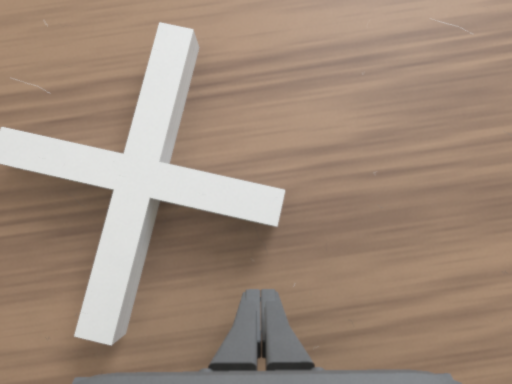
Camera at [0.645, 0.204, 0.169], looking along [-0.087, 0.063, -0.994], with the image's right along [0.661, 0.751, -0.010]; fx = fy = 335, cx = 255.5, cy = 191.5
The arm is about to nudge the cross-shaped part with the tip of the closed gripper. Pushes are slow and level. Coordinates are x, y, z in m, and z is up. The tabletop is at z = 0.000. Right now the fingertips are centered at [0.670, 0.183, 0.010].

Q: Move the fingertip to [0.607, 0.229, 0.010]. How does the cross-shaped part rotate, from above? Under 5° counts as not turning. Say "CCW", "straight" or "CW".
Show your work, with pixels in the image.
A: The push goes from [260, 297] to [245, 135].
In the image, it goes mostly up.
The center of mass is at [142, 178].
The push's line passes right of the center of mass.
Pushing up, right of the center of mass, turns it counterclockwise.
Answer: CCW

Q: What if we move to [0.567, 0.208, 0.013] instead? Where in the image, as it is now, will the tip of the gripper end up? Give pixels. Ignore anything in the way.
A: [159, 99]

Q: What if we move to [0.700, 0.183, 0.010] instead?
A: [304, 348]
